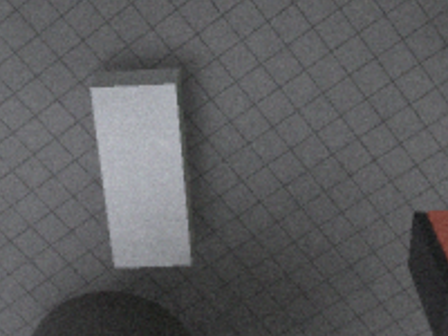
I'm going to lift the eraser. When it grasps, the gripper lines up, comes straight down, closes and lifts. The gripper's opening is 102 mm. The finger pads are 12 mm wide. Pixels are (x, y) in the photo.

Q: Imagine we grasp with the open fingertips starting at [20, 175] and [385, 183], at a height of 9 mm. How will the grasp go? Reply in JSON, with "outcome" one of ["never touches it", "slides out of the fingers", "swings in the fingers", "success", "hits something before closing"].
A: {"outcome": "success"}
